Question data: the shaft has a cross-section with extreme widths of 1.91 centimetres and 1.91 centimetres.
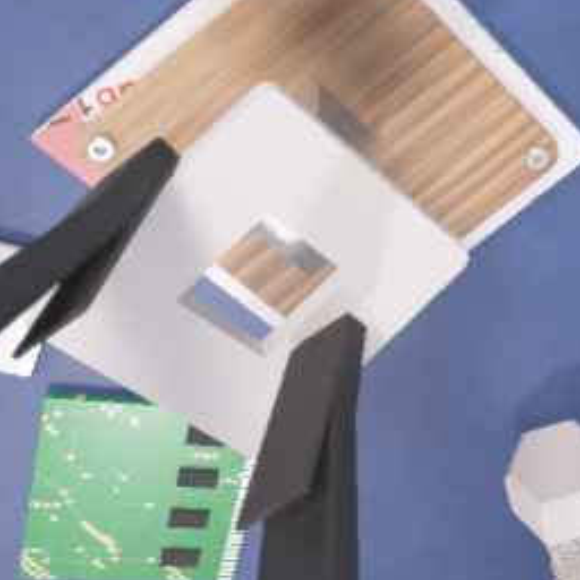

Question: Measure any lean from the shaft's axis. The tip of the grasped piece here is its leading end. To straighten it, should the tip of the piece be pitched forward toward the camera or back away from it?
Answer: The tip should be pitched forward toward the camera.
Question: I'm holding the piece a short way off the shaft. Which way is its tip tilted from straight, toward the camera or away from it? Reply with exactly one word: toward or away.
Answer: away
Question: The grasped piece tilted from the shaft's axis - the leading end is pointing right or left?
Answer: left
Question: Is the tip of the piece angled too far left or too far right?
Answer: Too far left
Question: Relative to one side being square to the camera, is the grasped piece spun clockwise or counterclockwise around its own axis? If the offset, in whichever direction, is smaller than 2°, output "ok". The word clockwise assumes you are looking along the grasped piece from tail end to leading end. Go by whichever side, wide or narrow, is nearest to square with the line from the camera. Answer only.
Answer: counterclockwise
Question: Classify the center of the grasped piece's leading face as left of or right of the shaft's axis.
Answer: left
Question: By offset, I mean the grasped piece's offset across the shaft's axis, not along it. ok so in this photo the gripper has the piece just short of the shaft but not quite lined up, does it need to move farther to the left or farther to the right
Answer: farther to the right
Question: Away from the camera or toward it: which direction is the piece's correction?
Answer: Toward the camera.
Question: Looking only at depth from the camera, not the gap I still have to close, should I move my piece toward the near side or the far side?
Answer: Toward the near side.
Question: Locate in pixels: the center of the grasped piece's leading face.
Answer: (262, 272)
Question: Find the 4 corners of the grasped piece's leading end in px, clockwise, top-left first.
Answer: (18, 306), (267, 74), (466, 244), (258, 446)
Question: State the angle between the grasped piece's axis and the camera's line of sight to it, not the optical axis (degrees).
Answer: 36
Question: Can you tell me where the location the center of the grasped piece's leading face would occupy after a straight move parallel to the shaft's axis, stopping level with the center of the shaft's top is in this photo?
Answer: (267, 238)
